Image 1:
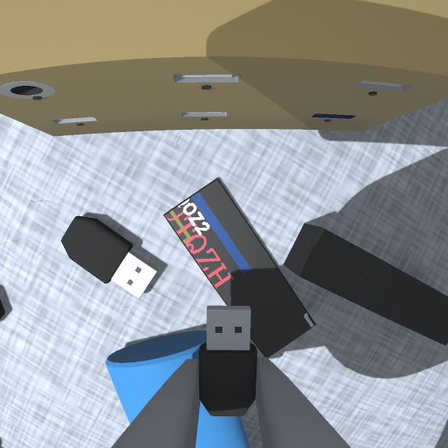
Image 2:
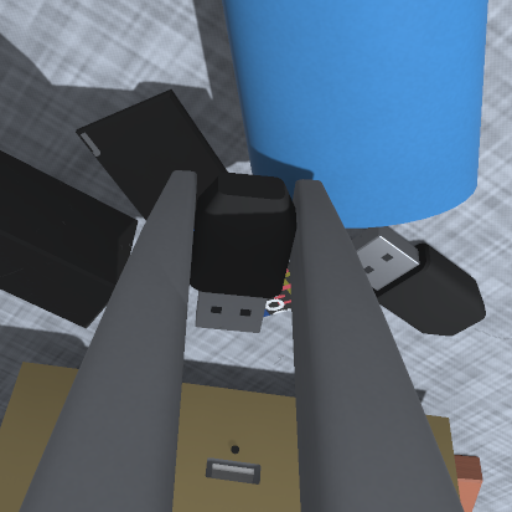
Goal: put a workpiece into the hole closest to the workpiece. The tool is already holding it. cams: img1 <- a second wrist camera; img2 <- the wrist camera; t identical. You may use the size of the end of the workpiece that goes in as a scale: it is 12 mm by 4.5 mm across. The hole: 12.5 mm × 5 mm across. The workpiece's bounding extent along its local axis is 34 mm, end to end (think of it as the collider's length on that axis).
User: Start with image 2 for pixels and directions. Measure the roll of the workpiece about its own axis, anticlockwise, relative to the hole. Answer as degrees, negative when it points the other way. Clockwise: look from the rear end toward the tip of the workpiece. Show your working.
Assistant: Across its tip, its midline runs from (195, 318) to (259, 324)
Matched to the hole, that would run from (195, 316) to (259, 326)
So it's rolled about 4° anticlockwise
So: 4
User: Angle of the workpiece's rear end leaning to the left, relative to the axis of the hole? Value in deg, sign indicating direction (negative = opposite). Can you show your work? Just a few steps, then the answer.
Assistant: Tip at (227, 321)
30 mm back along its center line: (248, 203)
If it were straight, that would be at (241, 202)
The difference has a component of 6.5 px to the right
At about 6.23 px/mm, that's 6.5 / 6.23 = 1.0 mm
Its rear end leans asin(1.0 / 30) = 2° that way, so its tip points to the left
So: -2
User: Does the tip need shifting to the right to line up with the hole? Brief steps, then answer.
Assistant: Tip at (227, 321), hole at (233, 470)
Gap along the axis ≈ 52.6 mm
Pushed straight in, it lands at (210, 467)
Its miss has a component of 23.3 px to the left
Scale that way ≈ 4.37 px/mm
Offset = 23.3 / 4.37 = 5.3 mm
So: Yes
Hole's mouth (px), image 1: (204, 114)
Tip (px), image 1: (228, 307)
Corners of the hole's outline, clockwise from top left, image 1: (181, 112), (228, 112), (227, 116), (181, 116)
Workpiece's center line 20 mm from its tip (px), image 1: (227, 372)
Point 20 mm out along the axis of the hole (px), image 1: (206, 188)
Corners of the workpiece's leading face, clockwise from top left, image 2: (196, 308), (259, 315), (259, 334), (194, 328)
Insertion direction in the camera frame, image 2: [-0.04, 0.75, 0.66]
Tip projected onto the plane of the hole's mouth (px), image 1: (224, 114)
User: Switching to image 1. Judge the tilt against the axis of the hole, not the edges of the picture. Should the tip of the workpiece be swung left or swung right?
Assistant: It should be swung left.
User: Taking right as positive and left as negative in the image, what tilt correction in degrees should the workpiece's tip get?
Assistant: -2°
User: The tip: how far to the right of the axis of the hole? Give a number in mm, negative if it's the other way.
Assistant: 5.3
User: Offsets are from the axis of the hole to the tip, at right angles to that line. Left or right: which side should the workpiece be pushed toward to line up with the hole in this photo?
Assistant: left
